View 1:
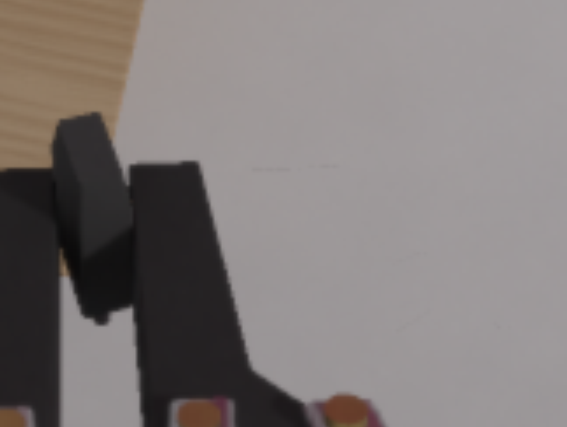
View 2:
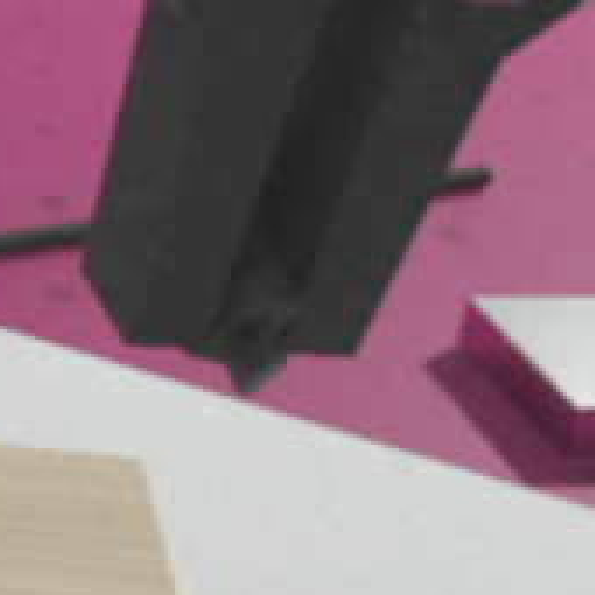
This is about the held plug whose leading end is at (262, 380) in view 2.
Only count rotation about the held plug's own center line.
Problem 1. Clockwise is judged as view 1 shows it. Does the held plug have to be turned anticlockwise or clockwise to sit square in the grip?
clockwise
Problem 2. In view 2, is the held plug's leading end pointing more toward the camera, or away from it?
toward
